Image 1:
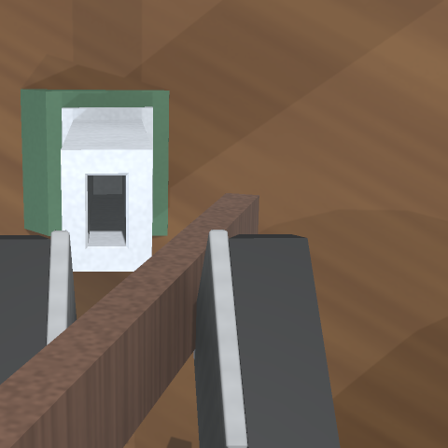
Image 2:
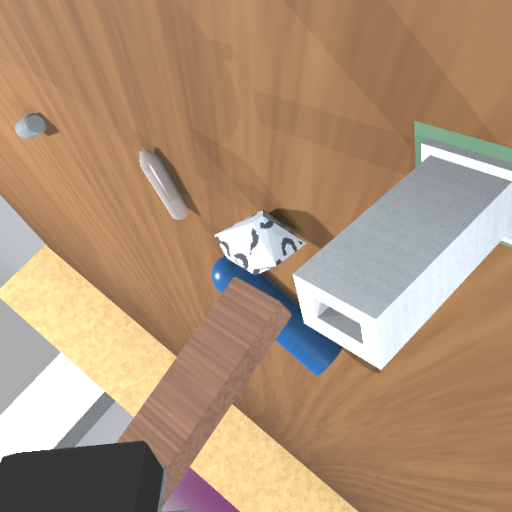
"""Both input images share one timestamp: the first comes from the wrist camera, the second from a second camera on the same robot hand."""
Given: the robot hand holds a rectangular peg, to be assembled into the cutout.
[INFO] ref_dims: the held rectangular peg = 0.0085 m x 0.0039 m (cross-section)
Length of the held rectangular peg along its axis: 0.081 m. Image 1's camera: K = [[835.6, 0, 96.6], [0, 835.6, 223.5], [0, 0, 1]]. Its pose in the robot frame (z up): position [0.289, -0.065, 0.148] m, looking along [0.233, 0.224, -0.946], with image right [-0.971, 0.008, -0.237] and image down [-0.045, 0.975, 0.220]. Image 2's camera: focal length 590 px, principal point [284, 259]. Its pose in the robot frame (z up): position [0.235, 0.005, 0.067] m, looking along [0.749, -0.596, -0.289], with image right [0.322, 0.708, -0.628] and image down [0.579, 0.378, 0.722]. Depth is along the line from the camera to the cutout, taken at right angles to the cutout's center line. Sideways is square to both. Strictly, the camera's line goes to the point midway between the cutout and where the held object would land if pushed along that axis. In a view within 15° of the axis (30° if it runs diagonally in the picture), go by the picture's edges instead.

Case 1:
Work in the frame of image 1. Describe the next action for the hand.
Swing the rectangular peg's tail end 21° right, pivoting on its leading end. Shift the rectangular peg 16.2 mm left. Then push it straight in.
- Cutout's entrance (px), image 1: [106, 211]
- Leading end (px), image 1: [242, 228]
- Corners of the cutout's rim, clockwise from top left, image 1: [87, 176], [126, 175], [126, 246], [88, 246]
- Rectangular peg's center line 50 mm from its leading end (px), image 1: [75, 409]
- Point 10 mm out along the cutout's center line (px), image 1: [106, 228]
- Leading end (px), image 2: [263, 294]
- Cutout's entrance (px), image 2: [336, 321]
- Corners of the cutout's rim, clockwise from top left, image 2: [311, 297], [358, 324], [361, 345], [316, 318]
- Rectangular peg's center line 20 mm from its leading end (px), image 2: [172, 425]
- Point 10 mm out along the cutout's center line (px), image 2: [293, 362]
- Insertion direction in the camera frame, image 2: [0.68, -0.58, 0.45]
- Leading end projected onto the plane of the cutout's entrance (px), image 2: [321, 244]
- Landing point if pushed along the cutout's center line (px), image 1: [228, 208]

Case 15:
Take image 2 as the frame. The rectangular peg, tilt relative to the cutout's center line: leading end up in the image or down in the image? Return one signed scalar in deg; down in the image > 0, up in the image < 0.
-13

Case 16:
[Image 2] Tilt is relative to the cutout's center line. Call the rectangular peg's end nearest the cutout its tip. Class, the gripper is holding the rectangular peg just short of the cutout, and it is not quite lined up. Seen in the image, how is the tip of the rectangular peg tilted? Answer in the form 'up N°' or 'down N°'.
up 13°
